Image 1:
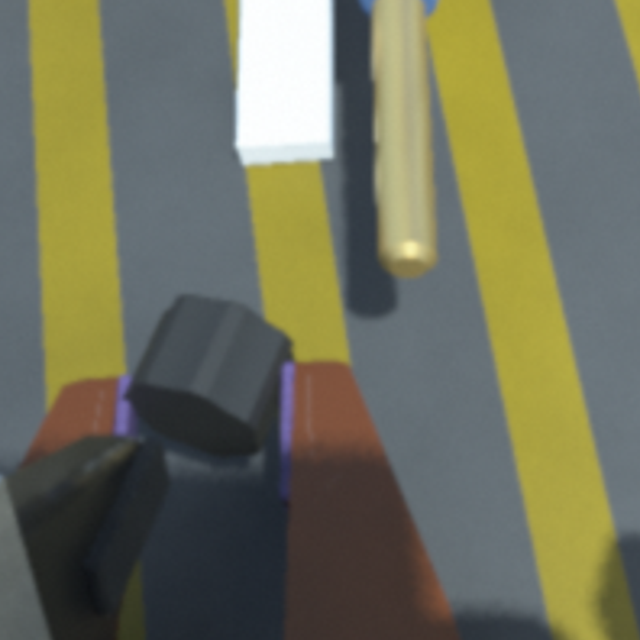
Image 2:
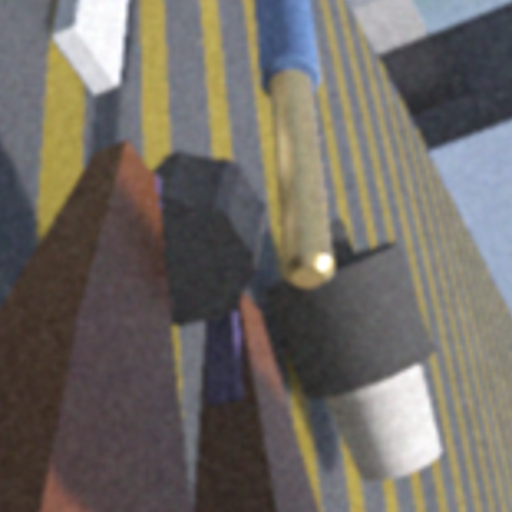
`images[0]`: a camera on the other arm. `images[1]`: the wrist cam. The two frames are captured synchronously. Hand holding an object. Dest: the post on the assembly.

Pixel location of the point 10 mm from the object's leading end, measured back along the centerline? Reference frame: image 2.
(186, 248)

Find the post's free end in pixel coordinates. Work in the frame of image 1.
(408, 267)

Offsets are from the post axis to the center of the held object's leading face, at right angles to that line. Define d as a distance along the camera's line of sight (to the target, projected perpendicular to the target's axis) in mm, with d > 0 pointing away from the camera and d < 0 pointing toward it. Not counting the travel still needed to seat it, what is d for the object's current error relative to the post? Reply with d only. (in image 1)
10.7

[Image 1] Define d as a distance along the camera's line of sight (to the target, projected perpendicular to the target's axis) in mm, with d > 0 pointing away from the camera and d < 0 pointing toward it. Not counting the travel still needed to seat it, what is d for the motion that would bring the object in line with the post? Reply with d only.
-10.7

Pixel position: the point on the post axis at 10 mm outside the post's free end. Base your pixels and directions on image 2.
(313, 328)

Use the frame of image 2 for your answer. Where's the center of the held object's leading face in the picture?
(197, 212)

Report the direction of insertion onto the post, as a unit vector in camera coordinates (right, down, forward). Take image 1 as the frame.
[-0.10, -0.89, 0.44]

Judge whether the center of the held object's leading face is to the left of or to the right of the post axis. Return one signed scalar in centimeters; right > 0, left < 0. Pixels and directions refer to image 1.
-2.33

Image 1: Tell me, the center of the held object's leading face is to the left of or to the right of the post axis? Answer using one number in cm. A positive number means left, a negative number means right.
2.33

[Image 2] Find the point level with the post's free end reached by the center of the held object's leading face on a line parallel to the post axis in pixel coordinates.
(197, 190)

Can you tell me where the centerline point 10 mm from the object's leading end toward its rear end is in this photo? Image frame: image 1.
(204, 395)

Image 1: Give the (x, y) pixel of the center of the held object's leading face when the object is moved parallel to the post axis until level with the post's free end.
(233, 307)

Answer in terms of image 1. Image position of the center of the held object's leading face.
(232, 333)

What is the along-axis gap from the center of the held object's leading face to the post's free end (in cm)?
0.42

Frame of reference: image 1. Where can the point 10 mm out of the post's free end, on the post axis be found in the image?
(410, 331)

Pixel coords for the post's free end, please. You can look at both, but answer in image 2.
(309, 276)

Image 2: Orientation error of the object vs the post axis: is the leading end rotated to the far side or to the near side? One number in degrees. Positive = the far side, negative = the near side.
19

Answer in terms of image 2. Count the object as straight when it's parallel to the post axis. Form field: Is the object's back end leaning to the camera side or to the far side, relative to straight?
The back end leans 19° to the camera side.

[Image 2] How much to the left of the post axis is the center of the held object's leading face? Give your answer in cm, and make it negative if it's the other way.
1.58

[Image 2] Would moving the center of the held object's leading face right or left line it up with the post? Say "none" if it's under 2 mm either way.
Right
